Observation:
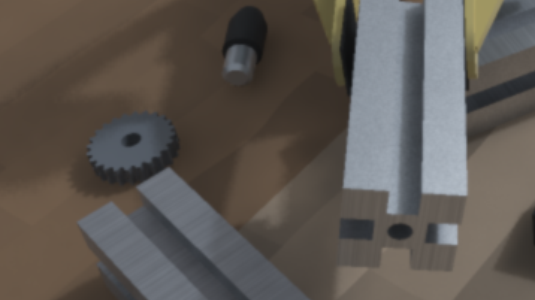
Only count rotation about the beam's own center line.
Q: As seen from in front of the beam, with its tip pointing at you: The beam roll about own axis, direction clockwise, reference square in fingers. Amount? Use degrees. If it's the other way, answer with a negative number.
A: +11
